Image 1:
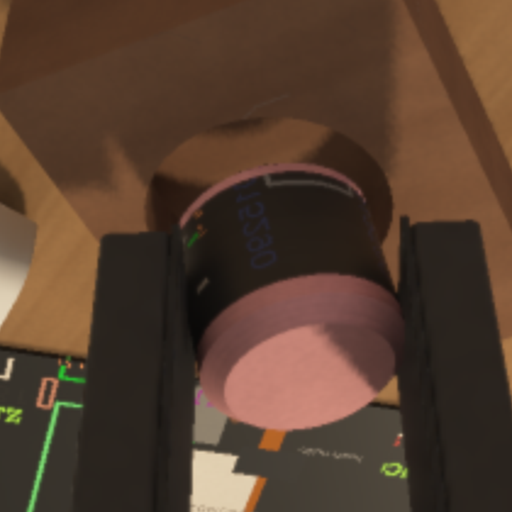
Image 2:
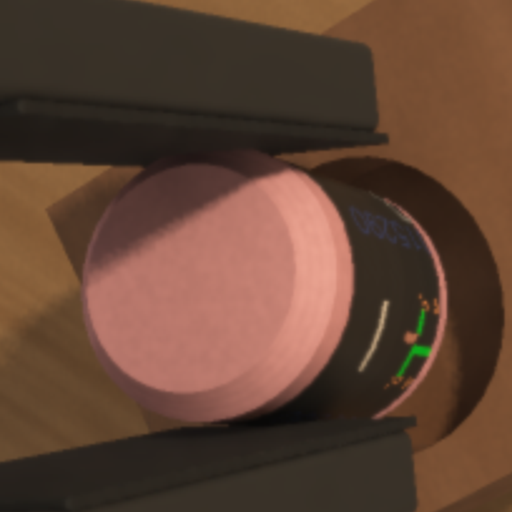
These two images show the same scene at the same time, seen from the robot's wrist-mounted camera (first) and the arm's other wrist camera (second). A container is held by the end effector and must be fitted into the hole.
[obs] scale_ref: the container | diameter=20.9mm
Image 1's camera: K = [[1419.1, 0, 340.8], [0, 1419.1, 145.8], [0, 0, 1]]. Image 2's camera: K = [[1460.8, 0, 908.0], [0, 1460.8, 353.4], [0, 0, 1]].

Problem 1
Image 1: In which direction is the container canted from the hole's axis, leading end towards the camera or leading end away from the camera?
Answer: towards
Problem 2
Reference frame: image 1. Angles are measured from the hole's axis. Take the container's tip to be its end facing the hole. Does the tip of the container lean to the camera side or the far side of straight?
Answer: It leans to the camera side, by 5°.
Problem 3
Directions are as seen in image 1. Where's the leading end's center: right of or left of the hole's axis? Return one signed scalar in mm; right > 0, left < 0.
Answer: -0.1
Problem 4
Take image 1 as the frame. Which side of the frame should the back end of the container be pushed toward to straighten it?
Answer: Left
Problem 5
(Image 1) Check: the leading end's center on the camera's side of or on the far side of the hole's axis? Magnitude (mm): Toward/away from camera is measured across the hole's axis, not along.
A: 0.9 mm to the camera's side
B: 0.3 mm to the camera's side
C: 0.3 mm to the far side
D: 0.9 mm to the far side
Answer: A
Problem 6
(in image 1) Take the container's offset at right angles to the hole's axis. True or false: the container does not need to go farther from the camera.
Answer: False
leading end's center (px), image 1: (268, 219)
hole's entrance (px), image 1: (269, 213)
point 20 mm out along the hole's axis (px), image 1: (272, 353)
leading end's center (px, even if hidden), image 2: (345, 311)
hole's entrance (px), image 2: (367, 309)
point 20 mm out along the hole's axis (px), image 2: (206, 325)
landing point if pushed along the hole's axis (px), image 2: (358, 310)
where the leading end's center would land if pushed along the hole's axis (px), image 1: (268, 207)
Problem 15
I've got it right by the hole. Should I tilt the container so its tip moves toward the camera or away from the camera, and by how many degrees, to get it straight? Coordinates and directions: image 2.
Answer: Tip toward the camera, 6°
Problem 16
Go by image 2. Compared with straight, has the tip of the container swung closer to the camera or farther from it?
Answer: farther
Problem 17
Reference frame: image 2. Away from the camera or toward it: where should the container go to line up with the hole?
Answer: Toward it
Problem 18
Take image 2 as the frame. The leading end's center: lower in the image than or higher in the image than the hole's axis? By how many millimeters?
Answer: 0.0 mm
